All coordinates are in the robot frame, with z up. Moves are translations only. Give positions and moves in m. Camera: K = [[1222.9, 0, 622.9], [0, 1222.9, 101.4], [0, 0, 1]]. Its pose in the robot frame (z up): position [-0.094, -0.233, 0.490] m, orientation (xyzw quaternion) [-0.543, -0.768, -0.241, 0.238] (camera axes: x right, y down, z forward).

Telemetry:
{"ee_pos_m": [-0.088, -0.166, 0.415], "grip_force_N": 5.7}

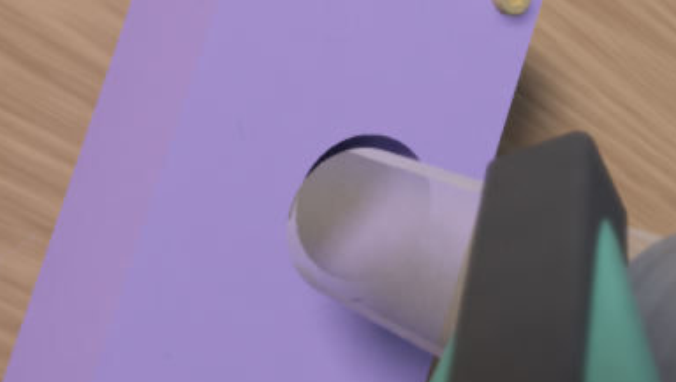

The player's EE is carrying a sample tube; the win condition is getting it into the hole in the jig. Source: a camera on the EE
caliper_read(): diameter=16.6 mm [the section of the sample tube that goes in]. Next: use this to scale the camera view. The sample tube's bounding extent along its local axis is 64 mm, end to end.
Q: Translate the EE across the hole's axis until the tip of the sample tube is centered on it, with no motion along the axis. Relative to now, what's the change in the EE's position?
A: [-0.001, 0.012, 0.000]
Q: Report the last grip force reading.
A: 5.7 N
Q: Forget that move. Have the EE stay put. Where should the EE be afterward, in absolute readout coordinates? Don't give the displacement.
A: [-0.088, -0.166, 0.415]
